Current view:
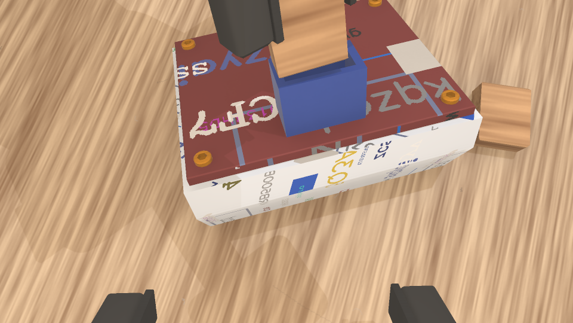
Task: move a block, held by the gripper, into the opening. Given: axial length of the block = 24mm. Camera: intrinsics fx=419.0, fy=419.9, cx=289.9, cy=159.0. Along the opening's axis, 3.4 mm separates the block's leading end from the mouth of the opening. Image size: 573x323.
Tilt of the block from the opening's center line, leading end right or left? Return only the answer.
right

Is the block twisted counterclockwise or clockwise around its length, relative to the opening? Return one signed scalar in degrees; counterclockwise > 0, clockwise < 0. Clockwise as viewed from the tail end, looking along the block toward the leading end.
1

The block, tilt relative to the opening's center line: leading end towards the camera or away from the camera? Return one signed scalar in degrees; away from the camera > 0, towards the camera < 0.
-1

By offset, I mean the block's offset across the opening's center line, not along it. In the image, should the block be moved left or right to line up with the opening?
Right

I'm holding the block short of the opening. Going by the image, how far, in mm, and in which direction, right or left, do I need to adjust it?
1.7 mm, right

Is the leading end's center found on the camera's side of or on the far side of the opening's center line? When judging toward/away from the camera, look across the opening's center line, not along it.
camera's side

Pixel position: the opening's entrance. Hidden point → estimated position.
[315, 63]

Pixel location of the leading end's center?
[309, 61]

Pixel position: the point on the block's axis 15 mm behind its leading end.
[301, 9]

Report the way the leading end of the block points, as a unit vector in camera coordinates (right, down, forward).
[0.16, 0.67, 0.72]

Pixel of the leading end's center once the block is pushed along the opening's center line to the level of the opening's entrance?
[310, 72]
